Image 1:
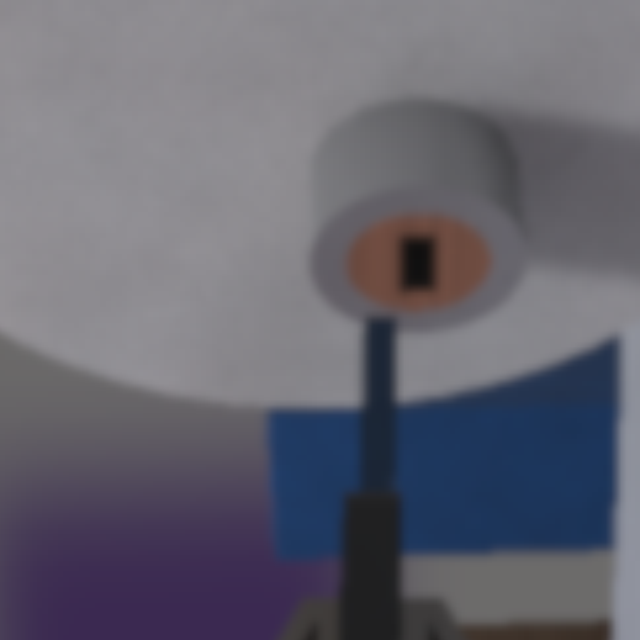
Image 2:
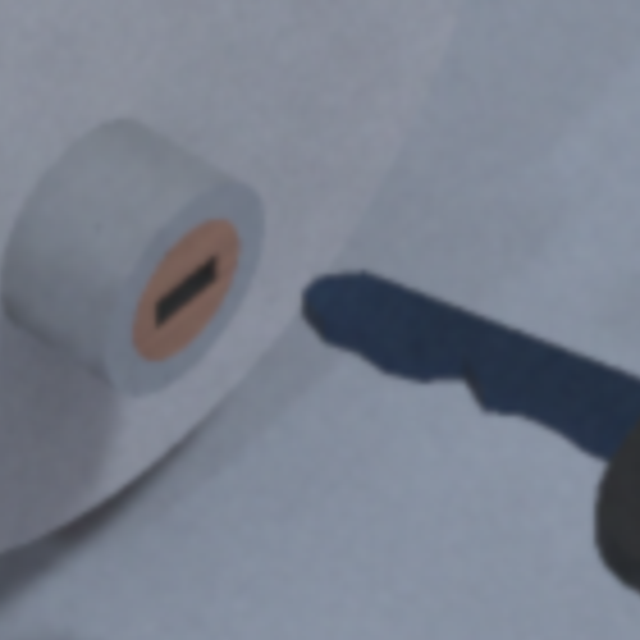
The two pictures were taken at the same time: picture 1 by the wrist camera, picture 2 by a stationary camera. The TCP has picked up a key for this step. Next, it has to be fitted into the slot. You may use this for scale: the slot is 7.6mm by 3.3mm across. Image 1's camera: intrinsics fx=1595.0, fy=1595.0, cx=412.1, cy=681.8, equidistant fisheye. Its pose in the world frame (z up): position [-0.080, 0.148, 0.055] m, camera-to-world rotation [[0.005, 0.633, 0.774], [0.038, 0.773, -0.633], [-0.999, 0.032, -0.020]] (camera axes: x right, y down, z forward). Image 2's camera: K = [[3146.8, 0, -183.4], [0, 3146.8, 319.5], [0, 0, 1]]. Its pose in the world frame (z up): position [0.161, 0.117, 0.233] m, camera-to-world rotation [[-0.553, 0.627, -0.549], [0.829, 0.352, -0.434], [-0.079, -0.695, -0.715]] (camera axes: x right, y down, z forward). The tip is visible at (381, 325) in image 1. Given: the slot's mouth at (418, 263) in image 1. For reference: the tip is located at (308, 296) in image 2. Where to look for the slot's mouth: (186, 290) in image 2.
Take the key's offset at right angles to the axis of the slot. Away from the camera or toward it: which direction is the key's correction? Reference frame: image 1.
Away from the camera.

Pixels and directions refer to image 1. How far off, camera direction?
3.2 mm too close to the camera.

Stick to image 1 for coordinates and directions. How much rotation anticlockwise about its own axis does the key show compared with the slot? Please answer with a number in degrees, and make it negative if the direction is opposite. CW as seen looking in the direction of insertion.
0

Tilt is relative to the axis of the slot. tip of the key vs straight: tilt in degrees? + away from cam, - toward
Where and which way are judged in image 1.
+10°

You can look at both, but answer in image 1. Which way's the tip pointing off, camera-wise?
Away from the camera.
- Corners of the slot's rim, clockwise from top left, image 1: (400, 234), (437, 233), (436, 291), (400, 292)
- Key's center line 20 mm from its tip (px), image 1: (378, 496)
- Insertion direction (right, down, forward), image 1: [-0.04, -0.89, 0.46]
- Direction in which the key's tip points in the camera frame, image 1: [0.00, -0.80, 0.60]
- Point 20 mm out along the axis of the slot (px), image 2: (384, 411)
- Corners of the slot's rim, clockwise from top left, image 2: (155, 301), (217, 250), (217, 279), (155, 330)
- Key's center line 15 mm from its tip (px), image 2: (481, 364)
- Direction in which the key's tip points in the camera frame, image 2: [-0.80, -0.35, 0.48]
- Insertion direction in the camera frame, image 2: [-0.70, -0.47, 0.54]
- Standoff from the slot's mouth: 9.9 mm
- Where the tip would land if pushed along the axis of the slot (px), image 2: (212, 238)
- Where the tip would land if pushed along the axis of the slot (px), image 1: (378, 240)

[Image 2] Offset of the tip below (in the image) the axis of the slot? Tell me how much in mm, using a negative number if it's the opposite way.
-4.6

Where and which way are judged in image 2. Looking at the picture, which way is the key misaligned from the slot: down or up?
Up
